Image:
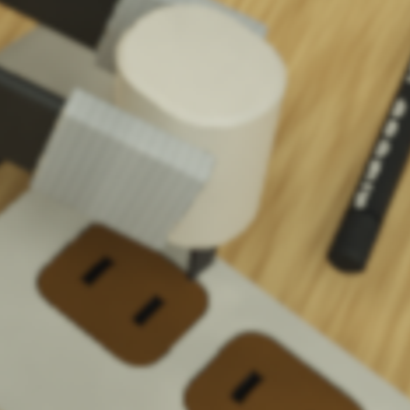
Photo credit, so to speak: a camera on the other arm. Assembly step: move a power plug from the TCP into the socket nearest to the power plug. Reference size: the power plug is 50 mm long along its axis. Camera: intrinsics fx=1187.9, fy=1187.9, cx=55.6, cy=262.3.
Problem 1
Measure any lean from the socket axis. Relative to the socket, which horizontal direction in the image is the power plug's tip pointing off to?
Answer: Right
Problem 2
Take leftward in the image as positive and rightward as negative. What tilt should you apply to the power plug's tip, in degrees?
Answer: 3°
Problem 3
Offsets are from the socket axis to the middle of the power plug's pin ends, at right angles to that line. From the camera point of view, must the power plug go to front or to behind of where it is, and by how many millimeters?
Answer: To front, 6.3 mm
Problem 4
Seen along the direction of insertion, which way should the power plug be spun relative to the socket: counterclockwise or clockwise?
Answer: It should be spun counterclockwise.
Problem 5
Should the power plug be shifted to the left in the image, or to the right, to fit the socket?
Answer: It should be shifted to the left.
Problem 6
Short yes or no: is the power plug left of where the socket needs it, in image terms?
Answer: No
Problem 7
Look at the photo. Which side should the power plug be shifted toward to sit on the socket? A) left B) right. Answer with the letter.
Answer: A
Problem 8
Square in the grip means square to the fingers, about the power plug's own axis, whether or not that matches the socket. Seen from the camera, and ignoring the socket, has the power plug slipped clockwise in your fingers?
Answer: Yes
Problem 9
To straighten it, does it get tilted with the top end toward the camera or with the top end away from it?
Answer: Top toward
